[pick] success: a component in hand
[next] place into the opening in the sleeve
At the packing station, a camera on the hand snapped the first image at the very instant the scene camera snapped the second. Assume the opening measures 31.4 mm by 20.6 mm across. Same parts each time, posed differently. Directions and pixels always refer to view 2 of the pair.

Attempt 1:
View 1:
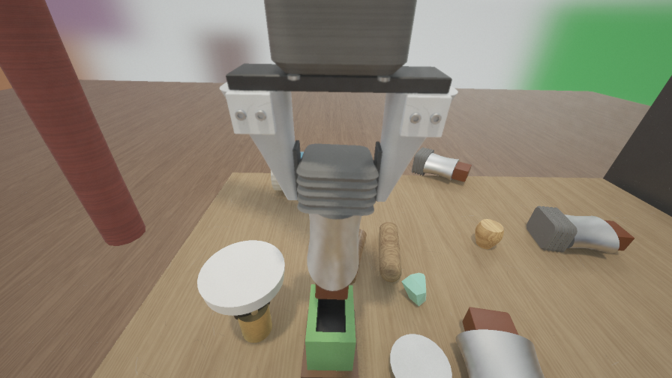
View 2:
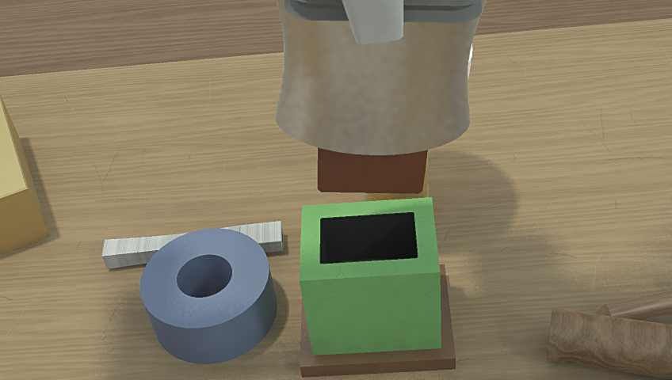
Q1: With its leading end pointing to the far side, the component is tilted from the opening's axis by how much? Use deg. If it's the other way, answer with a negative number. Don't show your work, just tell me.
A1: 1
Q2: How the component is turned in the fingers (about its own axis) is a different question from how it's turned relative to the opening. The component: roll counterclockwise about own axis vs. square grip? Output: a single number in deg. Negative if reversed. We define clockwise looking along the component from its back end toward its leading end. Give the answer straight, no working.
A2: 0
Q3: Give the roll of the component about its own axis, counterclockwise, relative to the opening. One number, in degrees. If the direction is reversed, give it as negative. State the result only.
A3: 0
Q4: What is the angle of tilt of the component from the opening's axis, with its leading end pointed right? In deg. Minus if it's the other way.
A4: -6
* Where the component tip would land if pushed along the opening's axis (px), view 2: (375, 236)

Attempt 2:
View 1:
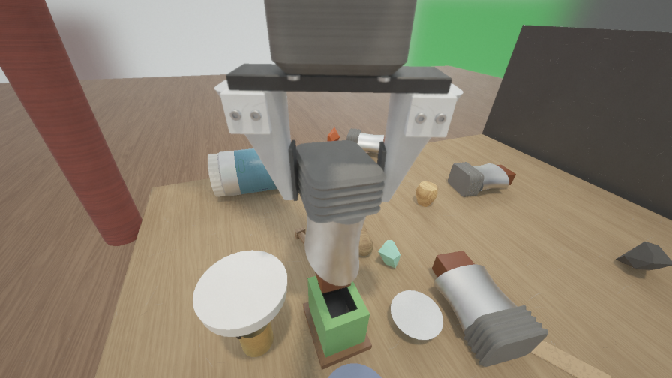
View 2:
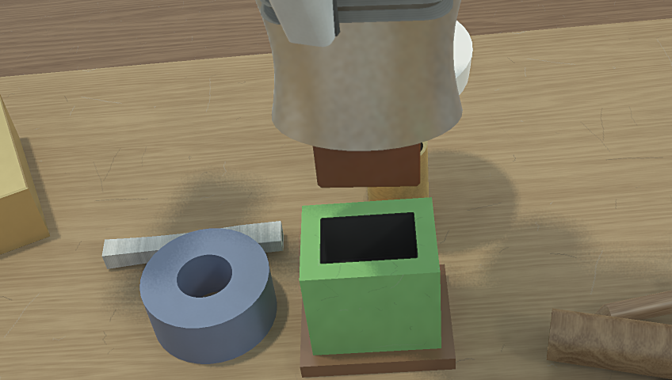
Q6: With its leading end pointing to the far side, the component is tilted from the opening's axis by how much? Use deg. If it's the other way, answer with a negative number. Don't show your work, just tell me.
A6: 2
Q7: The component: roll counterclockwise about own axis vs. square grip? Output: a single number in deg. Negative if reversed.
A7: 19
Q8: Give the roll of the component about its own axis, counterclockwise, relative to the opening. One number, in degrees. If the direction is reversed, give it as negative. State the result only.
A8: -3
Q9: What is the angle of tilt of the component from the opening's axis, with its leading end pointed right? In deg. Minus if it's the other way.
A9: -1
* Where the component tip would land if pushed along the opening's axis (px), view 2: (374, 224)

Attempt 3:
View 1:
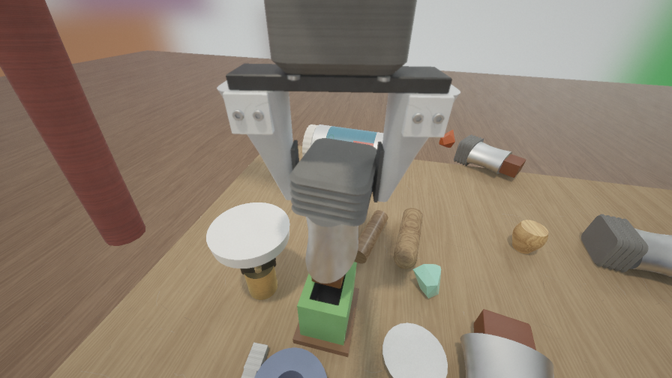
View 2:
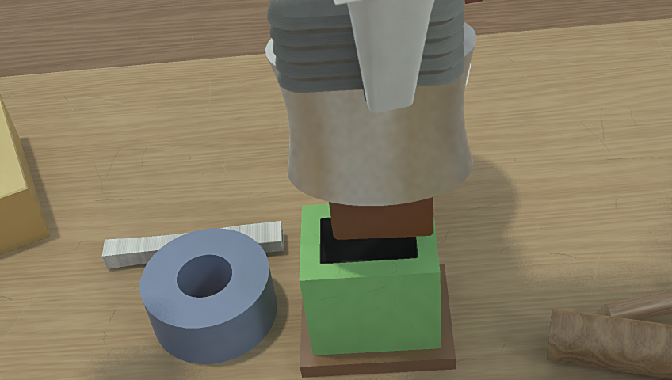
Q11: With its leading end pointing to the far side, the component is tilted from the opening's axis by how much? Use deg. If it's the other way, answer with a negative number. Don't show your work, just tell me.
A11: 1
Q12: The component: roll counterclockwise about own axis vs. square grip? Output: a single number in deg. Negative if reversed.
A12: -14
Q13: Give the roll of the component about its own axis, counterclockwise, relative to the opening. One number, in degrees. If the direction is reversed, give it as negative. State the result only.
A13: -2
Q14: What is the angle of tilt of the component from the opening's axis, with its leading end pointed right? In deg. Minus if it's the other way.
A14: 0
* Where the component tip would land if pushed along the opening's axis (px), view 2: (385, 236)

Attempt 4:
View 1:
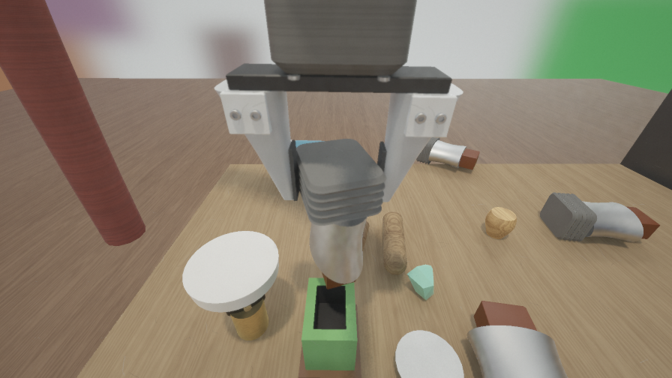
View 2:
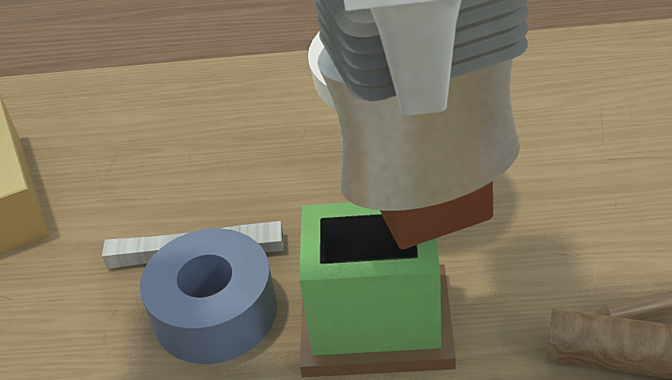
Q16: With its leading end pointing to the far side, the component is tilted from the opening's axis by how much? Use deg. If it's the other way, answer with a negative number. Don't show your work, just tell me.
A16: 1
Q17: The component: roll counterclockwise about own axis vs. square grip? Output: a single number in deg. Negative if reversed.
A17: 18
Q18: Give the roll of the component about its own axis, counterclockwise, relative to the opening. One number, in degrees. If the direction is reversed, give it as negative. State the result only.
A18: 18
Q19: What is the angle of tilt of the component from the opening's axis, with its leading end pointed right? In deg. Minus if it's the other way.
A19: 2
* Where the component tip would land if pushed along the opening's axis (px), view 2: (435, 239)
